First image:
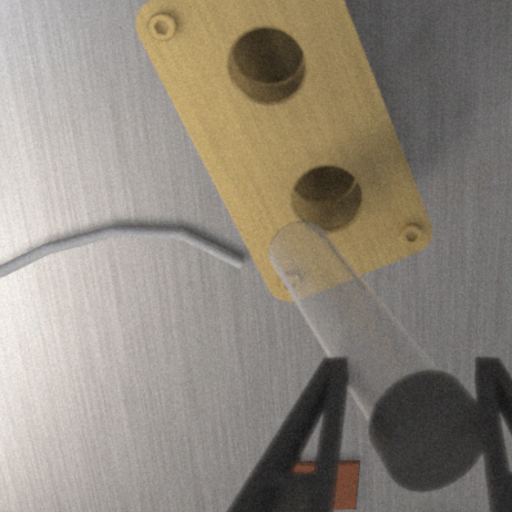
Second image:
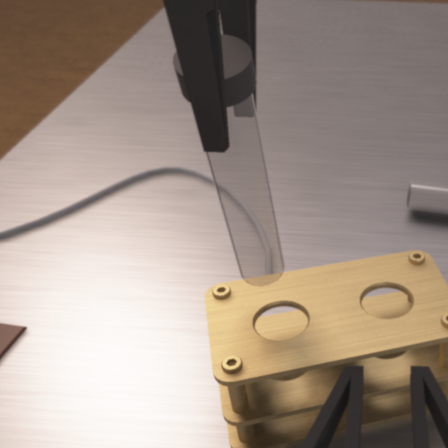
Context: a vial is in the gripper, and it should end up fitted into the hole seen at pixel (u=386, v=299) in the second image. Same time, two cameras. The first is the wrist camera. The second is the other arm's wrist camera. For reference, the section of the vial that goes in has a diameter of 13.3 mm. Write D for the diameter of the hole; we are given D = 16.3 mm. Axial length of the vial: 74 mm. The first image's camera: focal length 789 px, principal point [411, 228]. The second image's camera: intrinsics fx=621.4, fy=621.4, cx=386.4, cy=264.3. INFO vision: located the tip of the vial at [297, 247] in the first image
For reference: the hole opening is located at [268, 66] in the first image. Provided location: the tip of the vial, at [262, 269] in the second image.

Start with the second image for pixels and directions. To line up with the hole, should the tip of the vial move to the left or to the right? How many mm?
37.7 mm right
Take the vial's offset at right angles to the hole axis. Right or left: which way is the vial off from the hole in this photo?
It's off to the left.
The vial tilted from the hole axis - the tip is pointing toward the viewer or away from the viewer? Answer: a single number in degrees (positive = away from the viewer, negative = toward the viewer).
+14.2
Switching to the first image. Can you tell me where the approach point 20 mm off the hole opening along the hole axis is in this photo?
[267, 87]
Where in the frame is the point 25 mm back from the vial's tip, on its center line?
[331, 295]
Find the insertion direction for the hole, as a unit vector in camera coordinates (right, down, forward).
[-0.15, -0.39, 0.91]
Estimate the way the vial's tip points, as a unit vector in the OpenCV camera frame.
[-0.39, -0.35, 0.85]
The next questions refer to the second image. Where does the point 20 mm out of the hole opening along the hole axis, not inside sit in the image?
[388, 250]
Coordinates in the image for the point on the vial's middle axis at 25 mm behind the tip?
[249, 215]
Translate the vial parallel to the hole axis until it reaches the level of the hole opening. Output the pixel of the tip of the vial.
[267, 301]
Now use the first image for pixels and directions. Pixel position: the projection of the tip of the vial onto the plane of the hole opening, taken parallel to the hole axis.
[296, 224]
